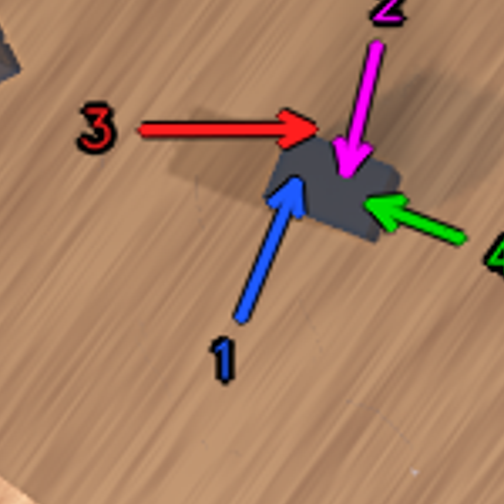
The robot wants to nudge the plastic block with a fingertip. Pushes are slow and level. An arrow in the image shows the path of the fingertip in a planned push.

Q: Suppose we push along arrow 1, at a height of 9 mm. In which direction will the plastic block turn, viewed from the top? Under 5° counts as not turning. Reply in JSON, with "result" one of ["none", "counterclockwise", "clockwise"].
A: {"result": "clockwise"}
